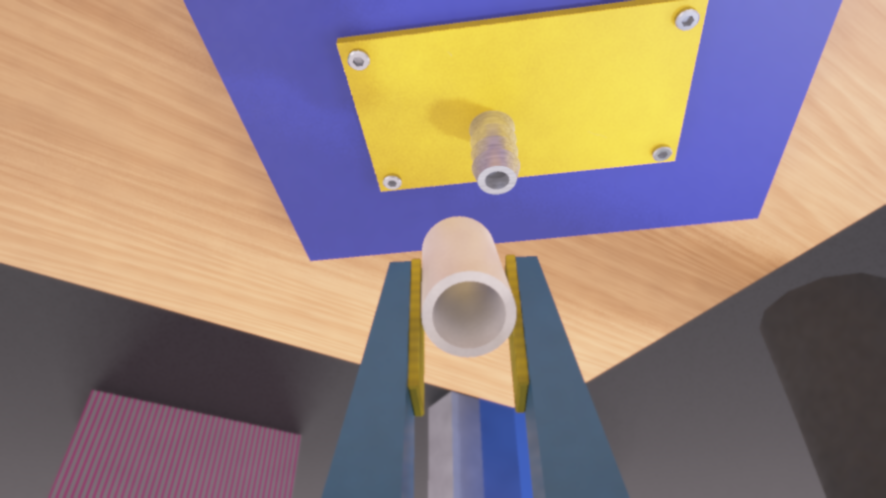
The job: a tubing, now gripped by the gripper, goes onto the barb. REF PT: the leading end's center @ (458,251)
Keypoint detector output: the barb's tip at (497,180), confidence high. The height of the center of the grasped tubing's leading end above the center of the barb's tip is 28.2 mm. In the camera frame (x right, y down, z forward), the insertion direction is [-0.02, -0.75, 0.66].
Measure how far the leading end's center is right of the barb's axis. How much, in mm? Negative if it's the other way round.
-12.8

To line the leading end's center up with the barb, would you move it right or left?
Right

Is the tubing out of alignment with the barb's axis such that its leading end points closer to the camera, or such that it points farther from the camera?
Farther

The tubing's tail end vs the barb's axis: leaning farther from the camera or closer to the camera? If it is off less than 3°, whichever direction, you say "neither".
Closer

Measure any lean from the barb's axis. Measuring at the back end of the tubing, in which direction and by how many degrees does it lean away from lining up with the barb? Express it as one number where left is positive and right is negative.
-4°

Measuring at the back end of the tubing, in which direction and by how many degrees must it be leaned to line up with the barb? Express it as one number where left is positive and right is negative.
+4°
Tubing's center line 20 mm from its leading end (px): (462,277)
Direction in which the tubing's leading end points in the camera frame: [-0.04, -0.31, 0.95]
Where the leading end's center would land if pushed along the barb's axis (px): (455,181)
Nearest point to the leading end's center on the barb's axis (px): (504,250)
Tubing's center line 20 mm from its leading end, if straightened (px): (460,310)
